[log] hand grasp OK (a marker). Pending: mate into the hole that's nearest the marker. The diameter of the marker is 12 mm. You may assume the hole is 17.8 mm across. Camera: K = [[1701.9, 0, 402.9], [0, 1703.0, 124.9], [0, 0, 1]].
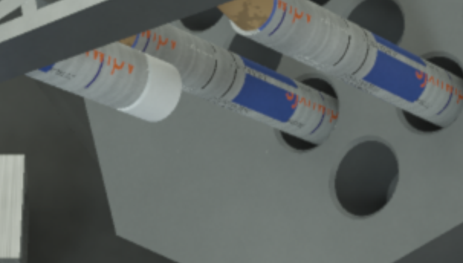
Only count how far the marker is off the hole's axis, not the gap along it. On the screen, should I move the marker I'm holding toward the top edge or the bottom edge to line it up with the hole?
bottom

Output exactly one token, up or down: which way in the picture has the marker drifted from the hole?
up
